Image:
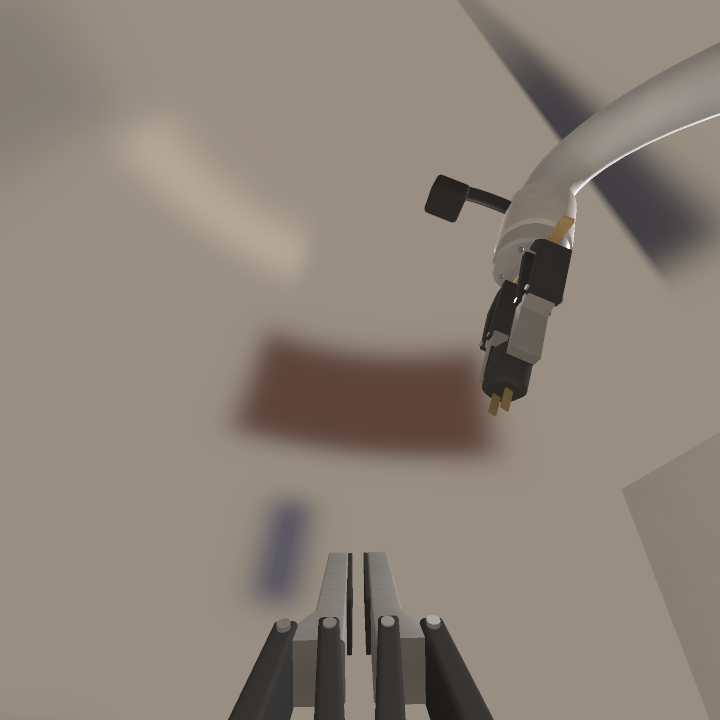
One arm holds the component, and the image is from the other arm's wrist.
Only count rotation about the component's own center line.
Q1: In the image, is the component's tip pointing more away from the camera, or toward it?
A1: Toward
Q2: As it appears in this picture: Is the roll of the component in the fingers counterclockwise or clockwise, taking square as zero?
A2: Clockwise
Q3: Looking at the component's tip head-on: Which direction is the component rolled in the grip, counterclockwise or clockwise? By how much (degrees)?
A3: Clockwise, 13°
